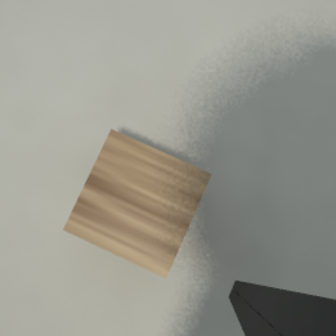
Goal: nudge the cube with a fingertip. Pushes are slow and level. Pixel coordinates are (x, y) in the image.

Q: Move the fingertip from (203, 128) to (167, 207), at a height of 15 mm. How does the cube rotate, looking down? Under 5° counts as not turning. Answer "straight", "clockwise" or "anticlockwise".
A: clockwise
